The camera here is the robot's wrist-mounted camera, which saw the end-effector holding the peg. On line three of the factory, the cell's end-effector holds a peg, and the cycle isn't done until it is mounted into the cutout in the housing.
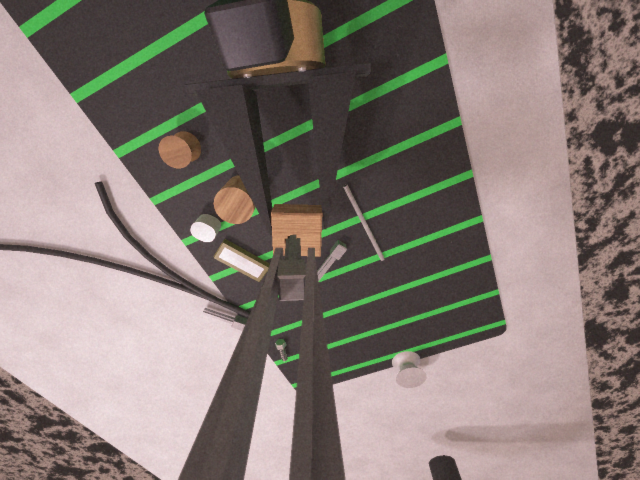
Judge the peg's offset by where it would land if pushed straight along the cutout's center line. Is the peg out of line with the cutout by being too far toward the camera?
Yes
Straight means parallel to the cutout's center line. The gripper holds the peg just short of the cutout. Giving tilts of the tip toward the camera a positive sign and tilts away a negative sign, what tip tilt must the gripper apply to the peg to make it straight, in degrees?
+8°
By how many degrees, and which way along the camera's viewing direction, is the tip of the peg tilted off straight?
8° away from the camera
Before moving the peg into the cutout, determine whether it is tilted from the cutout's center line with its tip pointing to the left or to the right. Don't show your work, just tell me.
left
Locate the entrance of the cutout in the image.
(290, 240)
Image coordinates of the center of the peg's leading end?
(293, 241)
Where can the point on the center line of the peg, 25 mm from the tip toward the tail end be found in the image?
(292, 258)
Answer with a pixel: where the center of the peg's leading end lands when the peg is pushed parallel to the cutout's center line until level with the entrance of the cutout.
(299, 207)
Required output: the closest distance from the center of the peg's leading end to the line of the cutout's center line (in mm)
28.0
